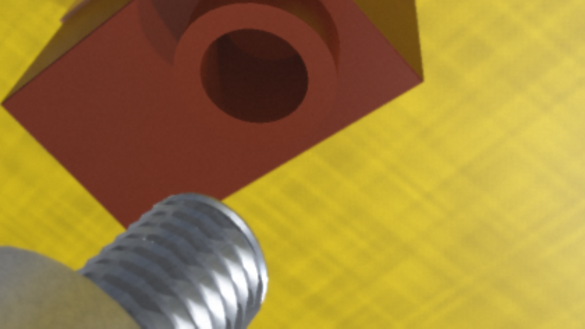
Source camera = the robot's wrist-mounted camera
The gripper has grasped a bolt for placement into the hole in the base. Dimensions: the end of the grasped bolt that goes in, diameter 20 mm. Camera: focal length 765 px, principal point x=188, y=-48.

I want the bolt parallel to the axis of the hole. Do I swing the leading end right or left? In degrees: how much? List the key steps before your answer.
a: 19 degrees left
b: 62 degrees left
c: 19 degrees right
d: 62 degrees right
Leading end at x=205, y=257
10 mm back along its center line: x=169, y=295
If it were straight, that would be at x=190, y=315
The difference has a component of 25.2 px left
At about 7.89 px/mm, that's 25.2 / 7.89 = 3.2 mm
Its rear end leans asin(3.2 / 10) = 19° that way, so its leading end points right
Answer: a
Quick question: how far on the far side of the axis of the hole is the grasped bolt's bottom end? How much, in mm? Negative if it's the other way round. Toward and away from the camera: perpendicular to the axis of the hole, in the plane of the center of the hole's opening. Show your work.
Leading end at x=205, y=257, hole at x=253, y=77
Gap along the axis ≈ 45.8 mm
Pushed straight in, it lands at x=252, y=81
Its miss has a component of 4.3 px farther from the camera
Scale that way ≈ 4.4 px/mm
Offset = 4.3 / 4.4 = 1.0 mm
Answer: 1.0
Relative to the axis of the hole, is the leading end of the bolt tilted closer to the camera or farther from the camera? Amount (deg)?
Farther, 9 degrees
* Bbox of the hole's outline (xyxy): [200, 28, 308, 123]
